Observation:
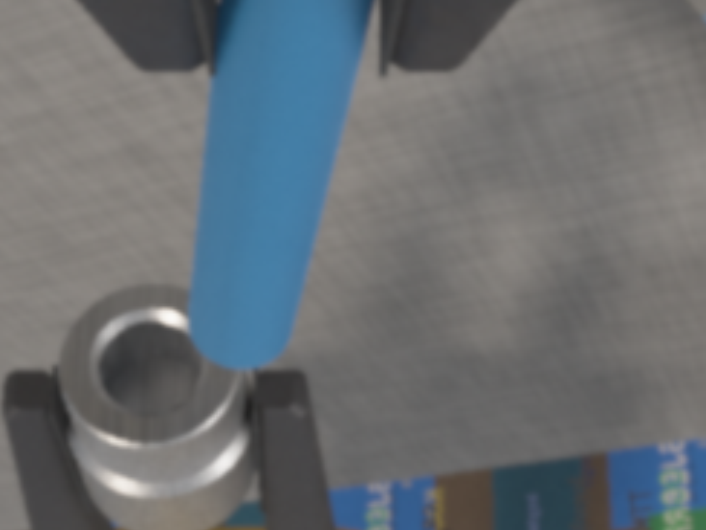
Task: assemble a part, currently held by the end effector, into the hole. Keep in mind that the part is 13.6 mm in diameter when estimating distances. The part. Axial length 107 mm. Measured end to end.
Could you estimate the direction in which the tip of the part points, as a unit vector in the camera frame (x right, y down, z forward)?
[-0.12, 0.39, 0.91]
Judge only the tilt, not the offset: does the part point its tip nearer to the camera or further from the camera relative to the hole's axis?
Further
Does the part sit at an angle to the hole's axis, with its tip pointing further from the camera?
Yes
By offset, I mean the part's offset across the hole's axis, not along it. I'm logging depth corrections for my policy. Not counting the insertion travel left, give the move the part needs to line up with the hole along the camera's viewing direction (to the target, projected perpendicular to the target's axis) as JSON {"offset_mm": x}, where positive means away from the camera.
{"offset_mm": 6.5}
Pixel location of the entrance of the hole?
(149, 362)
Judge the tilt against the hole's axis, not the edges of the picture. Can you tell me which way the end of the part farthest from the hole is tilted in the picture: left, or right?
Right
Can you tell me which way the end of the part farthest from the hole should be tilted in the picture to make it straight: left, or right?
Left
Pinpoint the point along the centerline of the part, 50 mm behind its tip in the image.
(280, 86)
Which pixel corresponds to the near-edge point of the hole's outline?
(155, 408)
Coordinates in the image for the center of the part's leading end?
(240, 321)
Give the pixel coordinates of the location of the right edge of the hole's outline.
(200, 354)
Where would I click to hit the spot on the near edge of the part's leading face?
(248, 369)
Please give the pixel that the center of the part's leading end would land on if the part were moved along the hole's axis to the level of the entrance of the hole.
(245, 389)
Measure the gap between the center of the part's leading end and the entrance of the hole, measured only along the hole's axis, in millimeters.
20.6 mm
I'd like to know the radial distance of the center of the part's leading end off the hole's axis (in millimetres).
14.5 mm
